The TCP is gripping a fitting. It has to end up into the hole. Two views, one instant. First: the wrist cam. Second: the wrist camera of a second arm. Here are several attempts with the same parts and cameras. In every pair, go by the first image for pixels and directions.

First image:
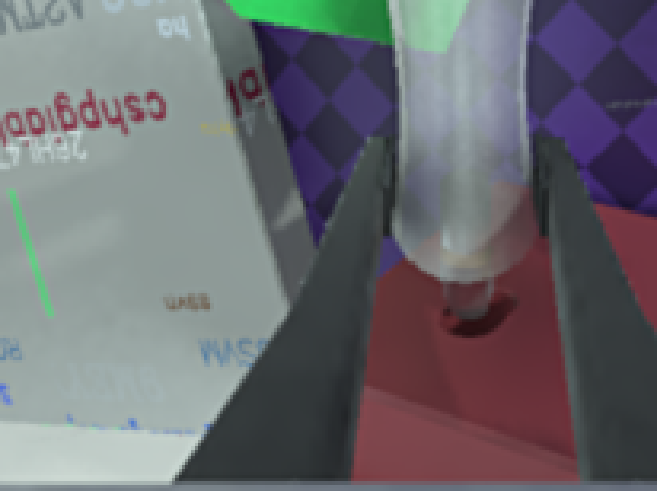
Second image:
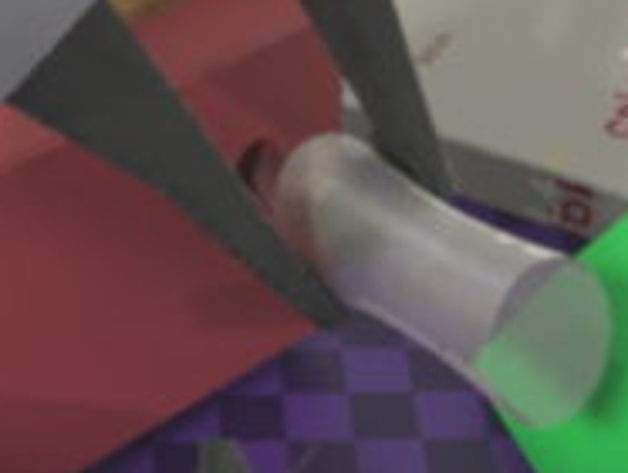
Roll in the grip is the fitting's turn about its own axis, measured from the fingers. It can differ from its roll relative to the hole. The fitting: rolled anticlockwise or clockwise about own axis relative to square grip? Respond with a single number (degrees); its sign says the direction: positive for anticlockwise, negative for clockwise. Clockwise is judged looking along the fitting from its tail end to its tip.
0

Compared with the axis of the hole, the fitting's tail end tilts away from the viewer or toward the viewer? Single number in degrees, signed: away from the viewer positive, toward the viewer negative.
-3

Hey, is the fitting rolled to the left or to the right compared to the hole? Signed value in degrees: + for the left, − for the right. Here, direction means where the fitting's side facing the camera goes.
-29
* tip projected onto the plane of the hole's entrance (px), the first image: (468, 307)

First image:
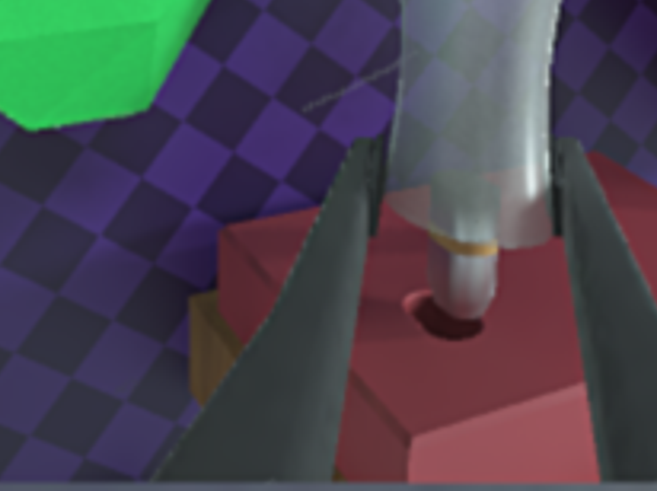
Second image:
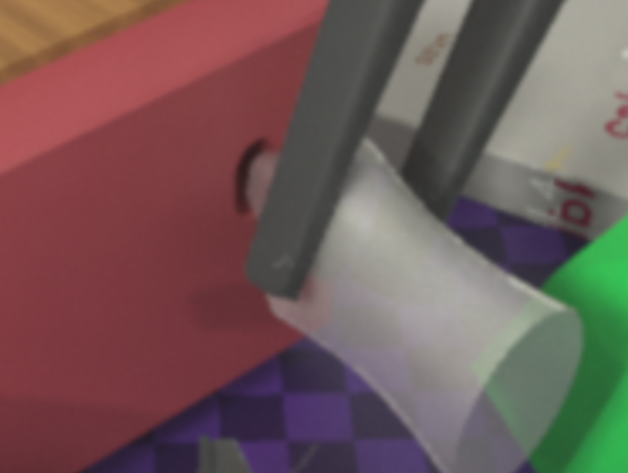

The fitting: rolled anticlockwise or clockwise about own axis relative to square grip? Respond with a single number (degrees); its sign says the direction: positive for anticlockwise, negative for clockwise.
28

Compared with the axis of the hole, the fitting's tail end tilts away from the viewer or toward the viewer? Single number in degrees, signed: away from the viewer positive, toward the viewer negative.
7

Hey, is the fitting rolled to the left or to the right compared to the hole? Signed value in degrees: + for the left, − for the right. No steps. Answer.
4
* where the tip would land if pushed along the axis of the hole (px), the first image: (457, 320)
